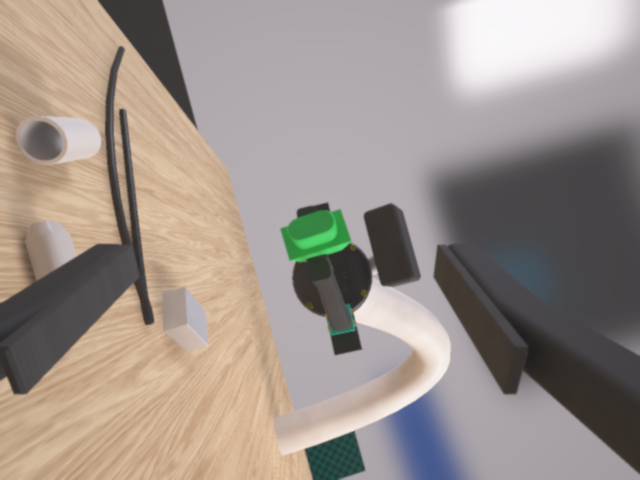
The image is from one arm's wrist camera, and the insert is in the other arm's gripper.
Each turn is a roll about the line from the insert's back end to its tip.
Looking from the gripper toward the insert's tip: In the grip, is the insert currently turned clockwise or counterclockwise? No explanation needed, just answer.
clockwise
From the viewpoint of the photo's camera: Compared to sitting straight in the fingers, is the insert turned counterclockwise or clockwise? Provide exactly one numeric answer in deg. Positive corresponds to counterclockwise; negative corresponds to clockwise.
5.0
